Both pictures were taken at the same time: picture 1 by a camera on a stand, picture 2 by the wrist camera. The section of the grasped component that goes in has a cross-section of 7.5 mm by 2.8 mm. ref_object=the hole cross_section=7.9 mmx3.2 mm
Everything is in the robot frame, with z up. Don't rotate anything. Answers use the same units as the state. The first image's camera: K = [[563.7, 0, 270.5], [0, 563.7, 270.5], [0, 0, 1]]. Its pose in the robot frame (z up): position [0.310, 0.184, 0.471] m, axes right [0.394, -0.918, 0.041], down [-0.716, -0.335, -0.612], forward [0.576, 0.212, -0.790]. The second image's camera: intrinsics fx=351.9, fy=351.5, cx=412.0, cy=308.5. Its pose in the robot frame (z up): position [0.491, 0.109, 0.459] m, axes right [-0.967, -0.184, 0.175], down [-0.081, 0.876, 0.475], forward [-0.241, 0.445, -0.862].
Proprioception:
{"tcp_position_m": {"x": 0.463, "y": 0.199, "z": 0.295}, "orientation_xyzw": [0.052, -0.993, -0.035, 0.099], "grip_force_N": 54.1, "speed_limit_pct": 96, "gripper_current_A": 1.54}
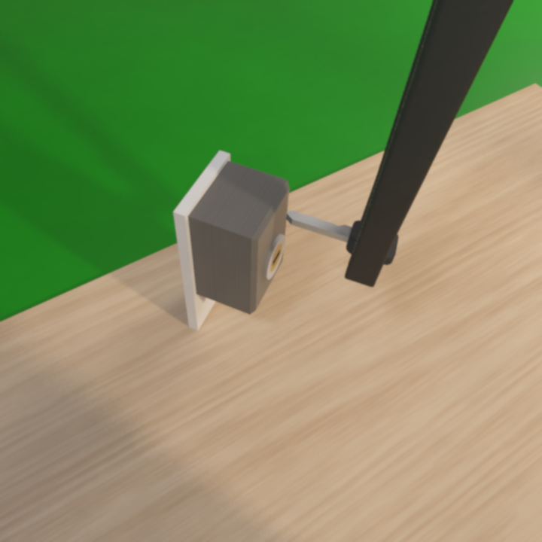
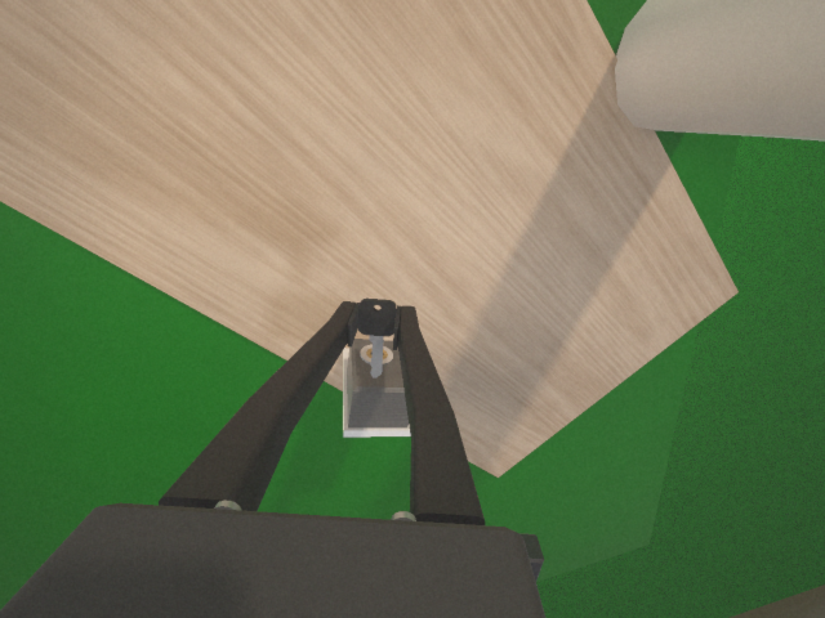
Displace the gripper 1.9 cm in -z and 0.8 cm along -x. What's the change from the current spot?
{"x": -0.008, "y": 0.000, "z": -0.019}

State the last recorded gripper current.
1.54 A
